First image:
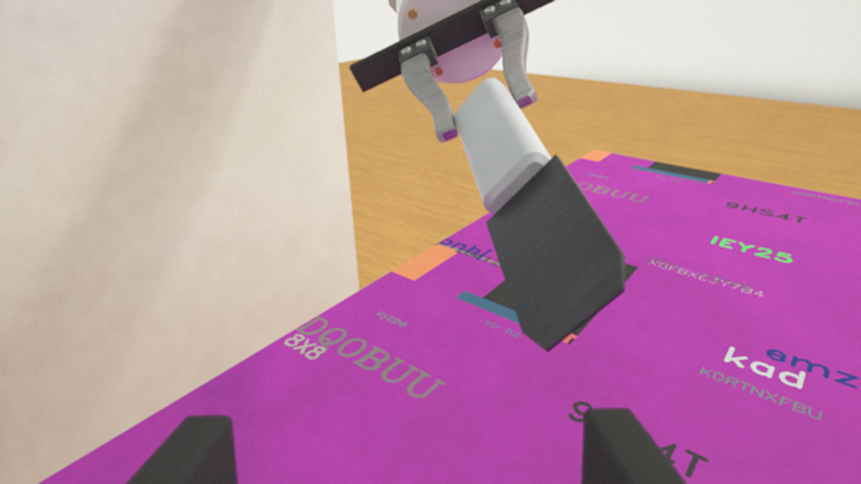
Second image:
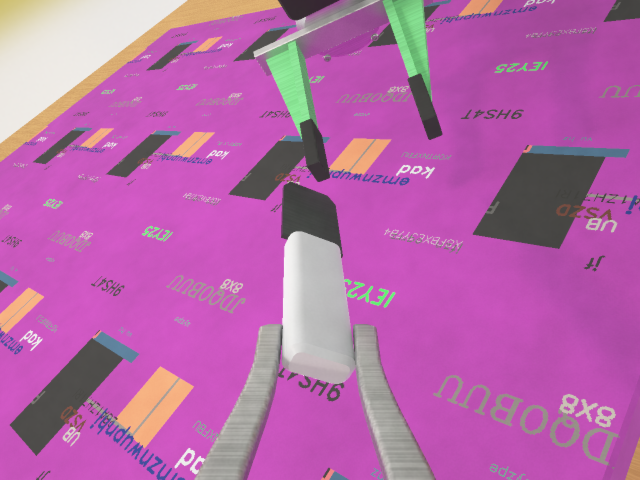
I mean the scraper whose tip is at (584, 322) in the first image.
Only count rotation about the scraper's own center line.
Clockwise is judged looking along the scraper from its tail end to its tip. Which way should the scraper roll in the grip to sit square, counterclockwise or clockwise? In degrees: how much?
25° counterclockwise
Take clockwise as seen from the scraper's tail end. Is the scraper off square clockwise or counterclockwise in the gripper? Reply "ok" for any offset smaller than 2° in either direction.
Clockwise
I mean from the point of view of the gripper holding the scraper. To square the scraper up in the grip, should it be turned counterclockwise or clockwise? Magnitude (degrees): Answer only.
25° counterclockwise
